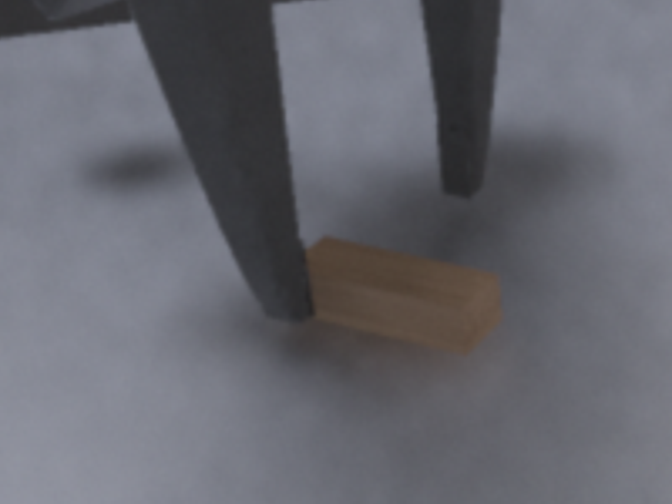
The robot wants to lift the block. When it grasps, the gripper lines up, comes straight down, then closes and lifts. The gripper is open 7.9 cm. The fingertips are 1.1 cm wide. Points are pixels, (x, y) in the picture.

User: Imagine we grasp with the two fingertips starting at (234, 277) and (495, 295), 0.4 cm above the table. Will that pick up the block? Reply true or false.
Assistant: false
